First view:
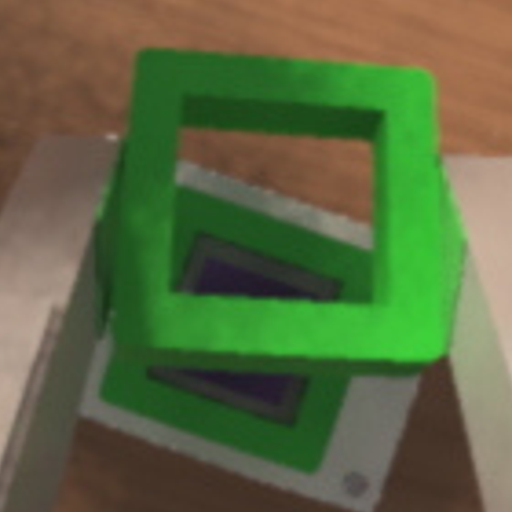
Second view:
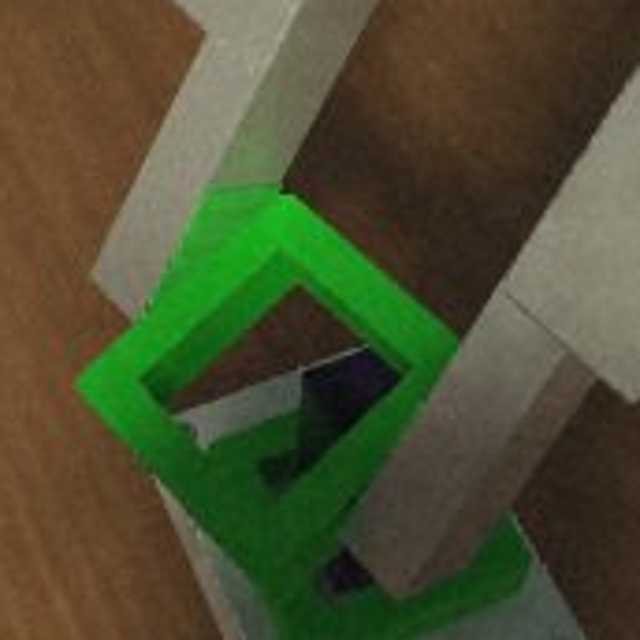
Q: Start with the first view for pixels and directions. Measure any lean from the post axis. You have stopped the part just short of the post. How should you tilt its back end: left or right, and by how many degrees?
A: Left, 5.1°

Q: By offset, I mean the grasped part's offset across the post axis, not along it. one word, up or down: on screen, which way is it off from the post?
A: up

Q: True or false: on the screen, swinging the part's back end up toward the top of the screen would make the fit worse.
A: True

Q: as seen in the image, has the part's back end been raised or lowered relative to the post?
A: it's been raised.

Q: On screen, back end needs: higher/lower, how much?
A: Lower, 15.4°

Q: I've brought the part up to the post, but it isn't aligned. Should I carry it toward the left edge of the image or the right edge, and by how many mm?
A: The left edge, 4.6 mm

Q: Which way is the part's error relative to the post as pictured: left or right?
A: Right

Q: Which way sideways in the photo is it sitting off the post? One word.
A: right

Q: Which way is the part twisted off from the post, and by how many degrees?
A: Counterclockwise, 16.7°

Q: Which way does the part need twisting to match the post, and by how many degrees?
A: Clockwise, 16.7°
